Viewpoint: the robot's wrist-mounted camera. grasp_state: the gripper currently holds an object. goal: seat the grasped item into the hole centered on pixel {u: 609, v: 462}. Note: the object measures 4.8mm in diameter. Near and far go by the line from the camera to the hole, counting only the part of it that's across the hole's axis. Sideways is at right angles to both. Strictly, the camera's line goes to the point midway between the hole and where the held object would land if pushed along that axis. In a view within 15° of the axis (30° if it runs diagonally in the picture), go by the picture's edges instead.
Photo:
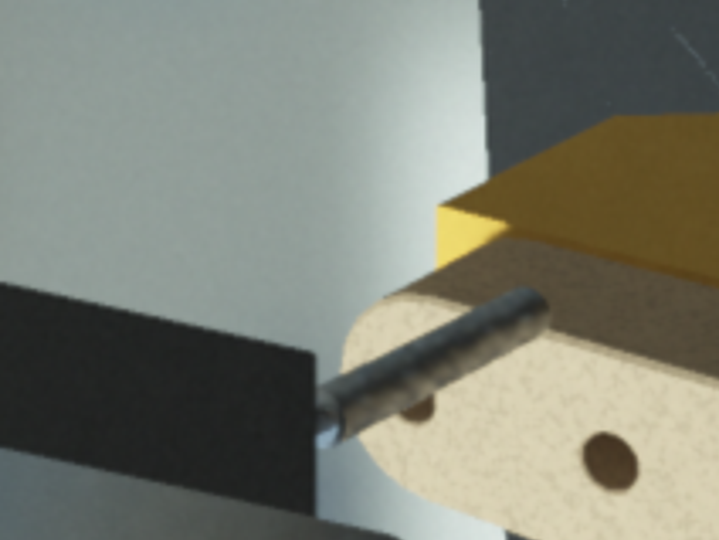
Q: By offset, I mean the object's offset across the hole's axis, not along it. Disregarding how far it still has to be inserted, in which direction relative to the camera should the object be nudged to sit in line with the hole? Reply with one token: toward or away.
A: away

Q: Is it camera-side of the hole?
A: Yes.

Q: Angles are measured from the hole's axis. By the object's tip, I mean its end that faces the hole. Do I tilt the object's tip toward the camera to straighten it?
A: Yes.

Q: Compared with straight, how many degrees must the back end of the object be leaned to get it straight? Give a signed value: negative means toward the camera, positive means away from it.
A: +4°

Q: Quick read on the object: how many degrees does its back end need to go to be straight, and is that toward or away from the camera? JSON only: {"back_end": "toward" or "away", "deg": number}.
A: {"back_end": "away", "deg": 4}

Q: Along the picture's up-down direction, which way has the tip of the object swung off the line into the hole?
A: Downward

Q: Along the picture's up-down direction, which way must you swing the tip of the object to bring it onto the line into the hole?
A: Upward

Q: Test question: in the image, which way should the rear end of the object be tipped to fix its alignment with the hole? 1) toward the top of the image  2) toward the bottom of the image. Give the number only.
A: 2

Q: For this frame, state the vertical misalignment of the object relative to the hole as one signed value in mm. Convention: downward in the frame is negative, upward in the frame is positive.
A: +15.3 mm

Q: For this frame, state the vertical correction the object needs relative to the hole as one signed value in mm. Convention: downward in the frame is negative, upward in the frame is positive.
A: -15.3 mm
